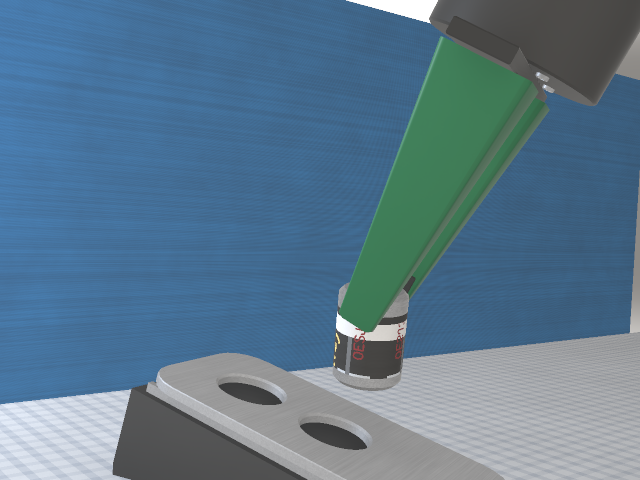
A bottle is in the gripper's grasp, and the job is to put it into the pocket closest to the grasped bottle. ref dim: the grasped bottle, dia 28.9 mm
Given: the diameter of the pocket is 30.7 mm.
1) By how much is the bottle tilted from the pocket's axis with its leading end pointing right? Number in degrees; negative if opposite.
11
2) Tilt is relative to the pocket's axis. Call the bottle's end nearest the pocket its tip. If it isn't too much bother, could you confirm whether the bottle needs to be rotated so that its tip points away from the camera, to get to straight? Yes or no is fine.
No
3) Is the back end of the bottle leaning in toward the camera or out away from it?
toward
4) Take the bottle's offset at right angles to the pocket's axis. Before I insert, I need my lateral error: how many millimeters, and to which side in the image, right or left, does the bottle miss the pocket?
6 mm, right
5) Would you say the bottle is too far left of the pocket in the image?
No
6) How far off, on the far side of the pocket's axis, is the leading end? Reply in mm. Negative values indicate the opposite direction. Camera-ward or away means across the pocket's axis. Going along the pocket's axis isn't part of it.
4
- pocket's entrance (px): (335, 430)
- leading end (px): (366, 379)
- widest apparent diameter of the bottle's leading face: 59 px
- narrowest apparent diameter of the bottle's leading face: 22 px
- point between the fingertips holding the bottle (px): (368, 316)
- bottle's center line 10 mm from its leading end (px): (368, 356)
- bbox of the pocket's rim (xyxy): [300, 413, 370, 448]
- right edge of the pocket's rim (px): (370, 441)
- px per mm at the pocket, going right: 2.4
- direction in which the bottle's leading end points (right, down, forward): [-0.07, 0.98, 0.20]
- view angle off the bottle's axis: 69 degrees
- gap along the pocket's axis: 24 mm
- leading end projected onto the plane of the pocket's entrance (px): (350, 431)
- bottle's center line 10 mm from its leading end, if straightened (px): (372, 357)
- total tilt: 11 degrees
